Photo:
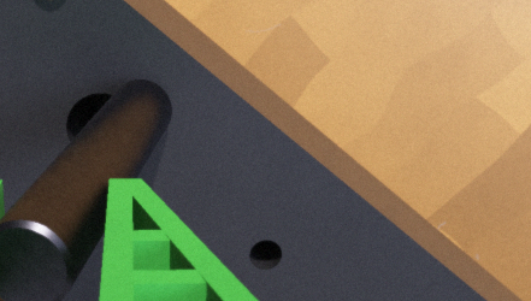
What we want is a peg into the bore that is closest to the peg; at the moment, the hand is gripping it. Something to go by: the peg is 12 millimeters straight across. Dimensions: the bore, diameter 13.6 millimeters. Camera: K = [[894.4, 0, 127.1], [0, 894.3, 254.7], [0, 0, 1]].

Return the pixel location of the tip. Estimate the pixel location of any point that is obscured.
(142, 109)
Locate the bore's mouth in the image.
(100, 127)
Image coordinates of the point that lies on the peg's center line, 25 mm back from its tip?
(114, 146)
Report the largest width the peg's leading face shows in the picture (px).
55
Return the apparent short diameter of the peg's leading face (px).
52
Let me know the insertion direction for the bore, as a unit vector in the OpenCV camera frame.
[0.00, -0.40, 0.92]
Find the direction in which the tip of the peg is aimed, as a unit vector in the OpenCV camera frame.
[0.20, -0.40, 0.89]
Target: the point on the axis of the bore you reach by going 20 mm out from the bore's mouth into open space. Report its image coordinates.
(97, 157)
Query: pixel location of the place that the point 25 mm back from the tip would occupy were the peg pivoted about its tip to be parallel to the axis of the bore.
(144, 146)
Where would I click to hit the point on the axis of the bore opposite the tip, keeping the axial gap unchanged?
(100, 129)
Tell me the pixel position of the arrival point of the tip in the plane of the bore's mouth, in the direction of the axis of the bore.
(142, 106)
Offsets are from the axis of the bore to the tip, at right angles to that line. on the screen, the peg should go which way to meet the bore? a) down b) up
a
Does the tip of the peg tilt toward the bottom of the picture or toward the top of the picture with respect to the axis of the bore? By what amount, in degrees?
1° up
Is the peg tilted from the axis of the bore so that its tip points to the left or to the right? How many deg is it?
12° right
